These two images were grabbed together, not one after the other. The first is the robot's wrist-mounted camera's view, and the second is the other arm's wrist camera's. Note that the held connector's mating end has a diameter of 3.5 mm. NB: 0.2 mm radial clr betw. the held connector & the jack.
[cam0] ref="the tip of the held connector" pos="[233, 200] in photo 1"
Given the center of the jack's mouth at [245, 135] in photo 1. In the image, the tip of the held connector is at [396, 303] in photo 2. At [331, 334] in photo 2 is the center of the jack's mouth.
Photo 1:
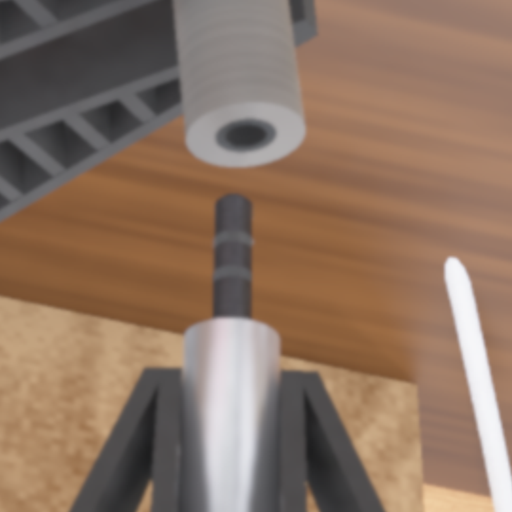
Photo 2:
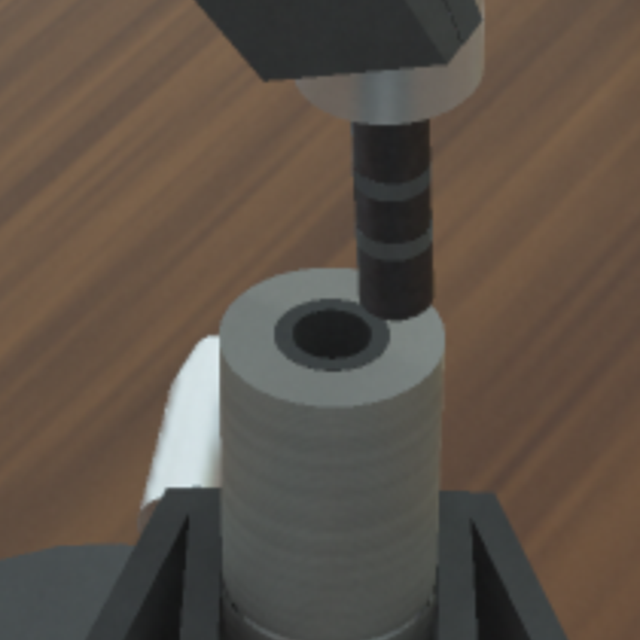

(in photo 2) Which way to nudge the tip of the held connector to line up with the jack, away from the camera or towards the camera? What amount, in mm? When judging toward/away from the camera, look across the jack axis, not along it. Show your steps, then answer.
Photo 2: tip at [396, 303], jack at [331, 334]
Photo 1: tip at [233, 200], jack at [245, 135]
Let g be the gap along the axis, d the offset away from photo 2's camera, and s the offset to the right in photo 2
s ≈ 3.0 mm
In photo 2 it looks 1.5 mm out along the axis: 0.79 g + 0.61 d - 0.01 s = 1.5
In photo 1 it looks -1.8 mm across the axis (right is positive): 0.93 d + 0.36 s = -1.8
Solving: g = 4.3 mm, d = -3.1 mm
Answer: 3.1 mm away

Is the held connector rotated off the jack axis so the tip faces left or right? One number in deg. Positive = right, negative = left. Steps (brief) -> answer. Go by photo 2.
Tip at [396, 303]
10 mm back along its center line: [390, 136]
If it were straight, that would be at [401, 123]
The difference has a component of 10.6 px left
At about 22.48 px/mm, that's 10.6 / 22.48 = 0.5 mm
Its rear end leans asin(0.5 / 10) = 3° that way, so its tip points right
Answer: 3

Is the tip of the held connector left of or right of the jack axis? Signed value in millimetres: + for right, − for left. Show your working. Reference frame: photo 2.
Tip at [396, 303], jack at [331, 334]
Gap along the axis ≈ 4.3 mm
Pushed straight in, it lands at [394, 376]
Its miss has a component of 63.6 px right
Scale that way ≈ 20.92 px/mm
Offset = 63.6 / 20.92 = 3.0 mm
Answer: 3.0

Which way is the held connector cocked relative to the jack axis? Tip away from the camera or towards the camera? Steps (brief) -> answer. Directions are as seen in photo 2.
If it were straight, the held connector would be seen about 53° from end-on
It's seen about 48° from end-on
Its rear end leans 53 - 48 = 5° towards the camera, so its tip points away from the camera
Answer: Away
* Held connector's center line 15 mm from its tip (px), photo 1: [231, 350]
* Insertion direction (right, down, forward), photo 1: [-0.07, -0.82, 0.56]
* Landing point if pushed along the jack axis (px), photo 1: [229, 160]

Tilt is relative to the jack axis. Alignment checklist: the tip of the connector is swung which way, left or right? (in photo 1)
right
